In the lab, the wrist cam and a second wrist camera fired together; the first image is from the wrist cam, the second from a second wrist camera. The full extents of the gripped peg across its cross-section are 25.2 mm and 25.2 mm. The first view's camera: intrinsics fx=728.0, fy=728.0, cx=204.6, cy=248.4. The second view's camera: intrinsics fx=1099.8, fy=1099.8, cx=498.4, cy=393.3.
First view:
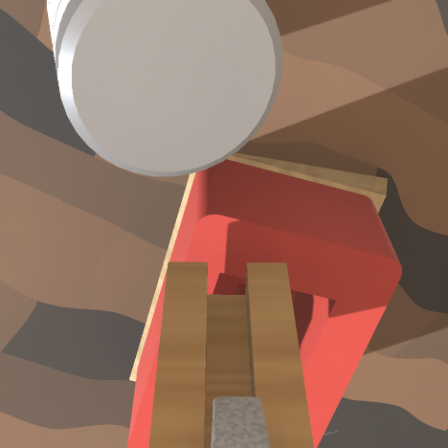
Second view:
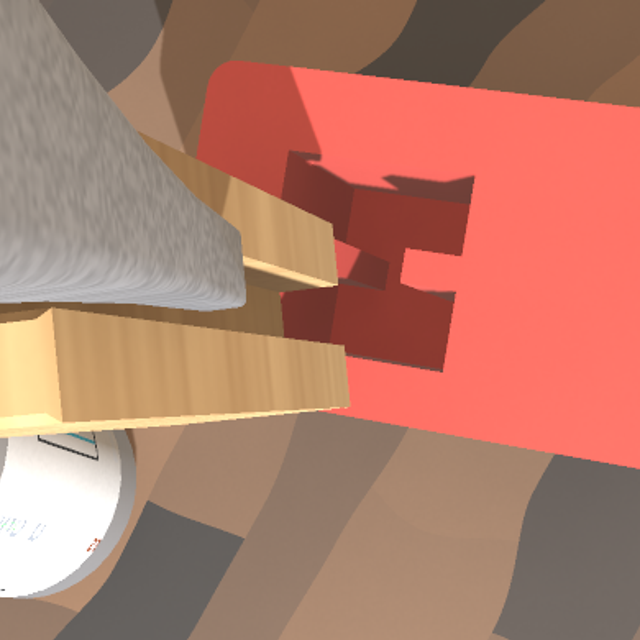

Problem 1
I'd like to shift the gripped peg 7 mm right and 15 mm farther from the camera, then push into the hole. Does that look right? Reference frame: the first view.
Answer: No. Turn the gripped peg 15 degrees clockwise, as seen from its rear end. Then make that move, and slide it straight in.
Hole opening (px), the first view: (259, 334)
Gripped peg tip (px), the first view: (225, 307)
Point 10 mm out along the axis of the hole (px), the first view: (262, 360)
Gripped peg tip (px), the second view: (256, 326)
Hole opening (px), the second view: (364, 259)
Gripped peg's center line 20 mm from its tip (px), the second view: (194, 316)
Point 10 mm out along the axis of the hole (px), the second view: (341, 250)
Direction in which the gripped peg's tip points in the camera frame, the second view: [0.16, 0.00, 0.99]
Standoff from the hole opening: 9 mm
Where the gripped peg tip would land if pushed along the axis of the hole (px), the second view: (280, 329)
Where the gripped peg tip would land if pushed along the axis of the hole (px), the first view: (225, 286)

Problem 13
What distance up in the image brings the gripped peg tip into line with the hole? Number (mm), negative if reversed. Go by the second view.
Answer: 13

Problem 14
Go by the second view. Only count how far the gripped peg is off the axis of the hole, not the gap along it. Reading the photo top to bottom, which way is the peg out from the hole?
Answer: Toward the bottom

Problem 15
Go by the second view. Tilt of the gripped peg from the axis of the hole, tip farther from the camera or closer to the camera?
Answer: Farther

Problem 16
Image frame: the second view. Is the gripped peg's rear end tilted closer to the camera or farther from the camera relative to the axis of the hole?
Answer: Closer
